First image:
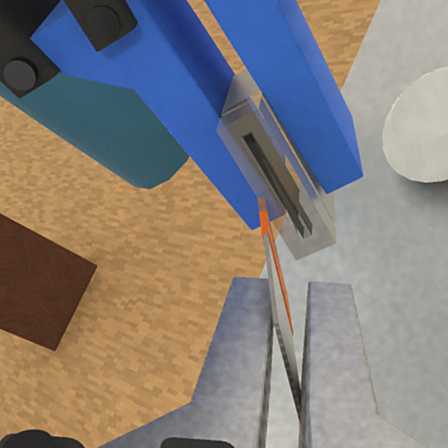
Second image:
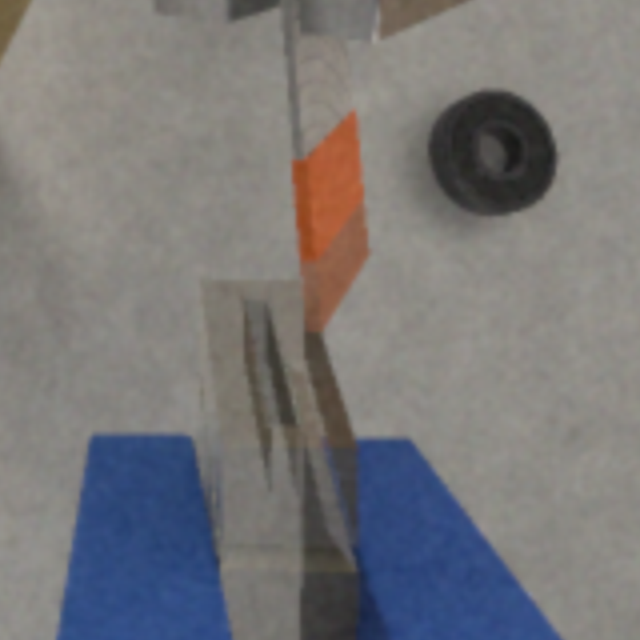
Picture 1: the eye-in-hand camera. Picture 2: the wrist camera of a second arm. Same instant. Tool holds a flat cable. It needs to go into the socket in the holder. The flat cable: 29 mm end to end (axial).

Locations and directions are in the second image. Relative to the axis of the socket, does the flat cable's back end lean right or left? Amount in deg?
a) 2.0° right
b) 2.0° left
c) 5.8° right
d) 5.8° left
d

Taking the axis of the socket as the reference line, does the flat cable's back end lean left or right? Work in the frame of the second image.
Left

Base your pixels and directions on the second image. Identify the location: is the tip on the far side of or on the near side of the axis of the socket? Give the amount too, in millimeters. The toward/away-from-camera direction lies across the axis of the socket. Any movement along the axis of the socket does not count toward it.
Far side, 8.9 mm

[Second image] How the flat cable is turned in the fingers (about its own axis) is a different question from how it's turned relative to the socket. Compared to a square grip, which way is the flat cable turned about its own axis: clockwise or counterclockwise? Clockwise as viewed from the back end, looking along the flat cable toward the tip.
Counterclockwise

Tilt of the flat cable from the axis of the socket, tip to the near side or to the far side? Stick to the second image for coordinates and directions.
Near side

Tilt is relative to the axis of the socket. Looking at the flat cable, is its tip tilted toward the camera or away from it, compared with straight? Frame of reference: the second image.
toward

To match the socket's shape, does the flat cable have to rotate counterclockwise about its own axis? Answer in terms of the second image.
Yes

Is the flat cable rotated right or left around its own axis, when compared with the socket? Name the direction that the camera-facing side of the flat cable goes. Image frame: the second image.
Left

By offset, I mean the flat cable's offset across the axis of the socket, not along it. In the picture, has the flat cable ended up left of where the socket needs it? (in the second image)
No

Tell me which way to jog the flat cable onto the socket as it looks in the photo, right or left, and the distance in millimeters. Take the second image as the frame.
Left, 4.4 millimeters
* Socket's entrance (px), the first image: [278, 189]
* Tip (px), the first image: [273, 248]
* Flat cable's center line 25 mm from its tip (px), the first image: [288, 358]
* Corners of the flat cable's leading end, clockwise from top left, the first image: [257, 198], [264, 197], [287, 294], [281, 295]
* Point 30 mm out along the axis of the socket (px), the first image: [266, 307]
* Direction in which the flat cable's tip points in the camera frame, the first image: [-0.06, -0.53, 0.84]
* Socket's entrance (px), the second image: [268, 352]
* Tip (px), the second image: [340, 290]
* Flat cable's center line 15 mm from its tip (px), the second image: [319, 54]
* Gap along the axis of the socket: 0.8 mm
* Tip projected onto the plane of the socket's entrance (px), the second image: [340, 303]
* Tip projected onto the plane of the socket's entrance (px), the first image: [273, 245]
